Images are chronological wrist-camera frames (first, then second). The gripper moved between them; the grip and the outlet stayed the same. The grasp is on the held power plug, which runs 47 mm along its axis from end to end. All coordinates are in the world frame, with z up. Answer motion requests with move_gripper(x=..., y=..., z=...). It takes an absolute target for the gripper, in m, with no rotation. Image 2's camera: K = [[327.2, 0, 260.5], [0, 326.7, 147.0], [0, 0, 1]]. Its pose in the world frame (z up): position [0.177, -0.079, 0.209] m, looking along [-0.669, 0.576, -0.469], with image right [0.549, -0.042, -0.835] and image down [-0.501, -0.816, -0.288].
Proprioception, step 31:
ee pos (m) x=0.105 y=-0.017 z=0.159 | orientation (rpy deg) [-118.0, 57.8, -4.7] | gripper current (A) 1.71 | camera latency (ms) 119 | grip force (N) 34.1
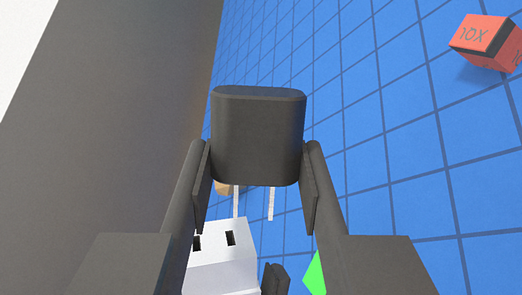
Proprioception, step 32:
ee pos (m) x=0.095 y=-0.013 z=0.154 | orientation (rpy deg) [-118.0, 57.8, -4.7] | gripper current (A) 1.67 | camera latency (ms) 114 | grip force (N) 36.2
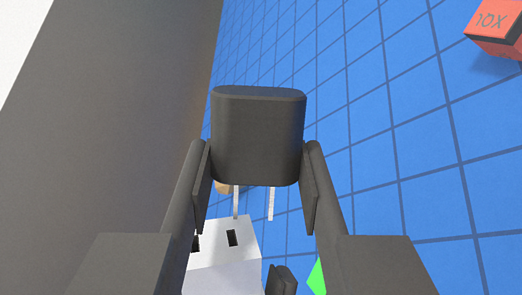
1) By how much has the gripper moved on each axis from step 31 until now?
x=-0.010 y=0.004 z=-0.005

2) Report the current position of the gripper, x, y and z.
x=0.095 y=-0.013 z=0.154
